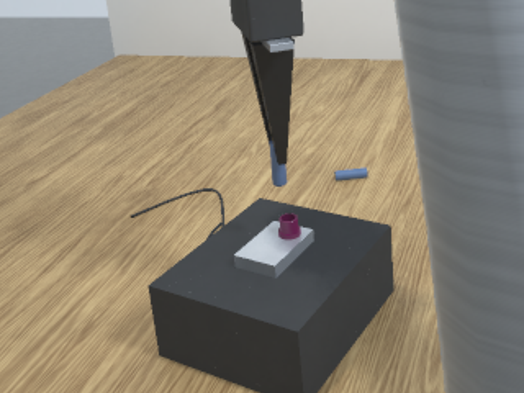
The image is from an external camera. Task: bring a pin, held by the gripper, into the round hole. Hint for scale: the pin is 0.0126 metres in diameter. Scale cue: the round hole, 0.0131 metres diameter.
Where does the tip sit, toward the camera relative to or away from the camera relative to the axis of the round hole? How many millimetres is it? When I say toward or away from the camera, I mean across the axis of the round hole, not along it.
Hard to tell from this view: somewhere between 4.0 mm toward and 9.0 mm away. A closer look or another angle would help.

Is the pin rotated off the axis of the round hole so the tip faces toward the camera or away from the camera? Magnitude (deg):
Unclear from this view: probably between 1 degree toward and 28 degrees away. I'd look again from closer, or from another side.
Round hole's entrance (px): [288, 217]
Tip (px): [279, 183]
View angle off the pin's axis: 61 degrees
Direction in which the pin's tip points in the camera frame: [0.05, 0.94, 0.35]
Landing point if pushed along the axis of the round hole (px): [282, 215]
